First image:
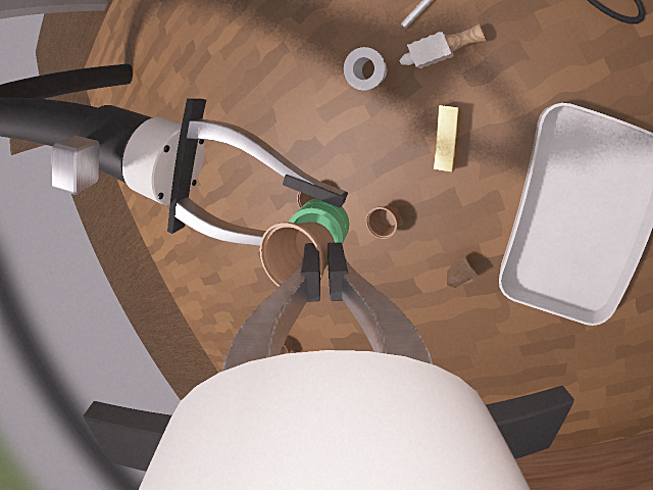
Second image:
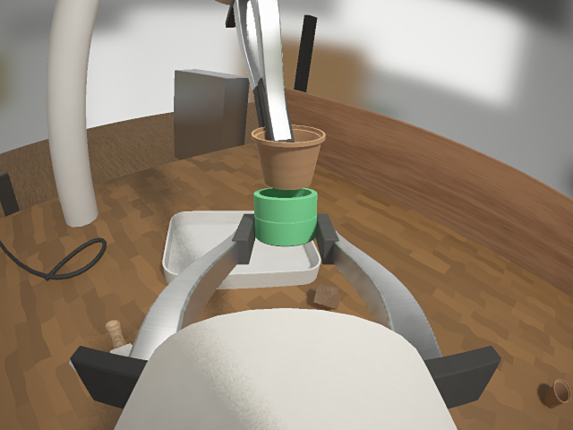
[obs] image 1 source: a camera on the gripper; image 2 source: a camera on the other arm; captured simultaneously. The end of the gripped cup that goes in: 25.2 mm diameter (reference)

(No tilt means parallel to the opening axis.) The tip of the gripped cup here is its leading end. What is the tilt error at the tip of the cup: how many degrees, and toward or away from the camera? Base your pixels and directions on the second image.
14° away from the camera

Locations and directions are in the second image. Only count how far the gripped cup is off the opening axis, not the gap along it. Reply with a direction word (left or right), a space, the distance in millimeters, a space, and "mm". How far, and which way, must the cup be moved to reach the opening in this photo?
left 1.3 mm

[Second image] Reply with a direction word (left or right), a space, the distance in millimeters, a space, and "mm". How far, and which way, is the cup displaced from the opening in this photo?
right 1.3 mm

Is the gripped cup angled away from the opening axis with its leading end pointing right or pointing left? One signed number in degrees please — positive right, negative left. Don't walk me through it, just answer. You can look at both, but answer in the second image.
-1

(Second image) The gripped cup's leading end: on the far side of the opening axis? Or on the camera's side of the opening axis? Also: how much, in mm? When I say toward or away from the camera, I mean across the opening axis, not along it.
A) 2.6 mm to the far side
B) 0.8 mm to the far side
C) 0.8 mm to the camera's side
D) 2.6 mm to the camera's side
A

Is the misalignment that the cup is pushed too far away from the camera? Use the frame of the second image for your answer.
Yes
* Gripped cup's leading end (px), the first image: (314, 244)
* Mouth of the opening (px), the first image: (313, 236)
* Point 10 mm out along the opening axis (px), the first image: (308, 243)
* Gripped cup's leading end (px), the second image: (287, 179)
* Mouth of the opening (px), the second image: (285, 192)
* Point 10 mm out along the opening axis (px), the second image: (285, 173)
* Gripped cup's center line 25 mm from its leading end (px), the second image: (288, 133)
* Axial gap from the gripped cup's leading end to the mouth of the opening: 6.1 mm
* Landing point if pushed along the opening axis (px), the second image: (287, 191)
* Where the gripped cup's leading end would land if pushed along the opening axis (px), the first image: (317, 239)

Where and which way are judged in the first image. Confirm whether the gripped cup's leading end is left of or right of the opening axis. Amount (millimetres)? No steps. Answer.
Right, 2.1 mm

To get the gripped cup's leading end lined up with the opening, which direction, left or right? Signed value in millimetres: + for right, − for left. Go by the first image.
-2.1
